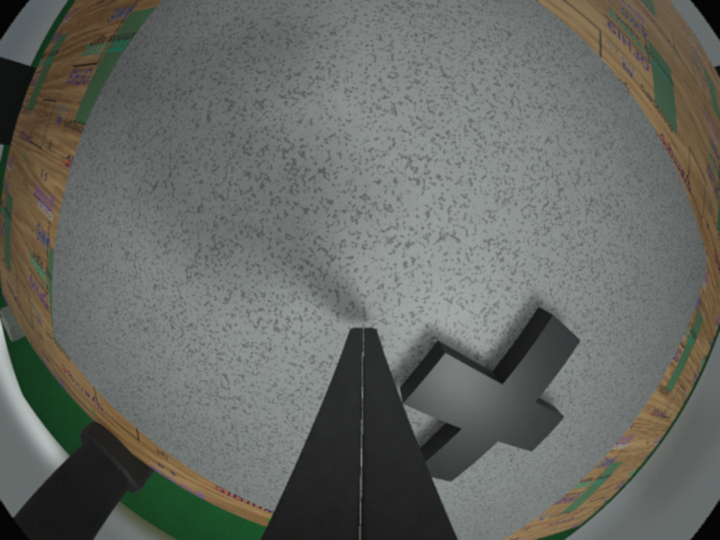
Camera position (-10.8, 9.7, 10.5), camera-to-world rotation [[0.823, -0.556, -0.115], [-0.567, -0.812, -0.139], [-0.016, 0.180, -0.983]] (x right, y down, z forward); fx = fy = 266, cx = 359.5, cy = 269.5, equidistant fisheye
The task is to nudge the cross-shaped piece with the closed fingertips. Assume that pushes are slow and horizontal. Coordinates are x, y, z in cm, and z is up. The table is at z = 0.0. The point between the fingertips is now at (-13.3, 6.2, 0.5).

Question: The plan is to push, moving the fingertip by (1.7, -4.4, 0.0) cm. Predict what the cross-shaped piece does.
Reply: It slides along with almost no turn.

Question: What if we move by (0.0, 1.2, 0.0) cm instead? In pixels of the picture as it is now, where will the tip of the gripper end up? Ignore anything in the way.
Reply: (346, 308)

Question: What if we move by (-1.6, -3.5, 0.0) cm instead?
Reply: (377, 403)
